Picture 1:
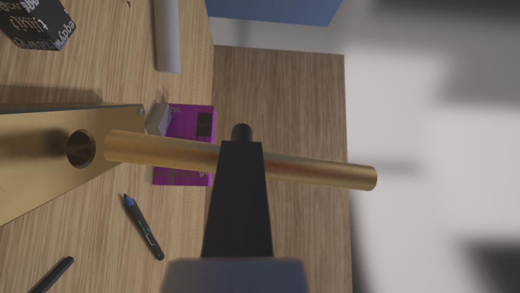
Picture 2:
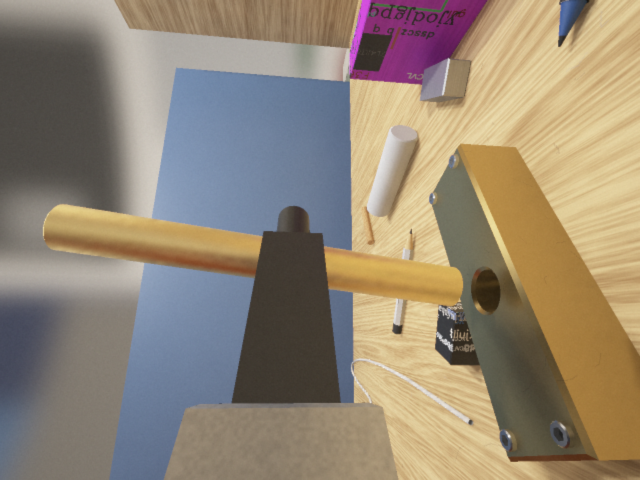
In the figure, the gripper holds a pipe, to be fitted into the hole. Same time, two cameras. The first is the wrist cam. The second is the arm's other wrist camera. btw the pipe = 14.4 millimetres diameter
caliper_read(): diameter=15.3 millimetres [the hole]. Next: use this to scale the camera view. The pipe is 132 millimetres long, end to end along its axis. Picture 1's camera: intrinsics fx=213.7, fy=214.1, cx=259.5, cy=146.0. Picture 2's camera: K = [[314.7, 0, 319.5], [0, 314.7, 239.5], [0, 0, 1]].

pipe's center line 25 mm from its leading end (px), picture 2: [386, 276]
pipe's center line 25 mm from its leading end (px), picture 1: [169, 152]
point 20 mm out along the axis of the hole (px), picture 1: [129, 150]
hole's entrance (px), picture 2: [484, 290]
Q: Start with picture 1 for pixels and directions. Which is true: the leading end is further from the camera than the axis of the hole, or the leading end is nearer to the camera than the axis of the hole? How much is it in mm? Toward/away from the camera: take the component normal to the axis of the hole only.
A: further, 1.7 mm
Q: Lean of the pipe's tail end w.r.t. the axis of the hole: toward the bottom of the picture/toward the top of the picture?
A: down
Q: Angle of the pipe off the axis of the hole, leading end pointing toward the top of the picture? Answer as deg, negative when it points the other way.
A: 6
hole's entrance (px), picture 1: [82, 148]
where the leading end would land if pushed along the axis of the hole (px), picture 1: [85, 144]
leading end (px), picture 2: [450, 286]
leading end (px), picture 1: [112, 145]
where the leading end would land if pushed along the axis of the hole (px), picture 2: [480, 287]
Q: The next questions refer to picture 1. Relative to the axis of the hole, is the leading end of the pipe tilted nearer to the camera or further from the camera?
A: nearer
